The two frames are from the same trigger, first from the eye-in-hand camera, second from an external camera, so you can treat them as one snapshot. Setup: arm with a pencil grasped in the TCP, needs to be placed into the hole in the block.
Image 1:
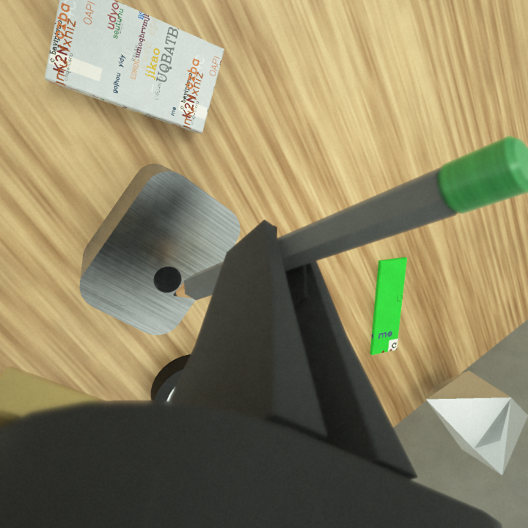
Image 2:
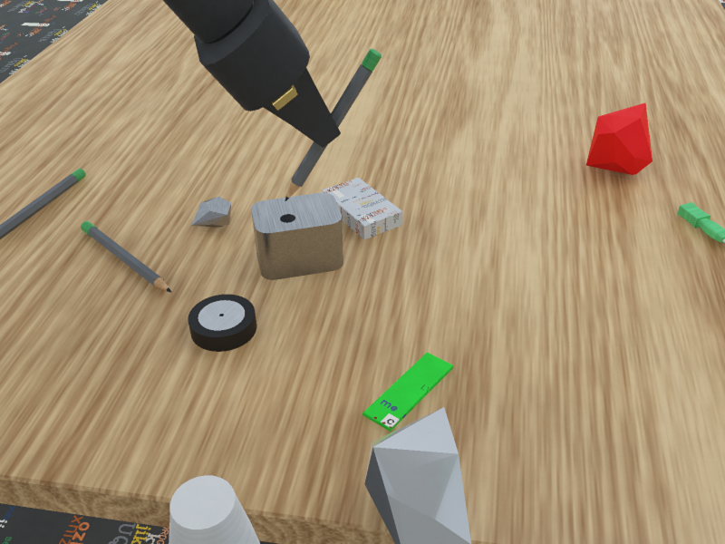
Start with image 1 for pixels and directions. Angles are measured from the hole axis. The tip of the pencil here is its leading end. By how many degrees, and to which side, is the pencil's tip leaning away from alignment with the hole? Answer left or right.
27.4 degrees, left

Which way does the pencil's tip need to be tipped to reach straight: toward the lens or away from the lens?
Toward the lens, by 20.8°.

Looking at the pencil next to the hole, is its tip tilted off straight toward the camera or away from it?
Its tip is tilted off away from the camera.

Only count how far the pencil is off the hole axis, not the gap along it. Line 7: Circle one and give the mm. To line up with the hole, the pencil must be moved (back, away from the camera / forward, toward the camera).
Forward, toward the camera, 1 mm

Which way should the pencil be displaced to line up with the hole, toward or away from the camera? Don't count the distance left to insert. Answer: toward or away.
toward

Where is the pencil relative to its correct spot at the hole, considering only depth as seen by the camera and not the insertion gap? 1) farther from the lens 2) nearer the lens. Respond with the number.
1
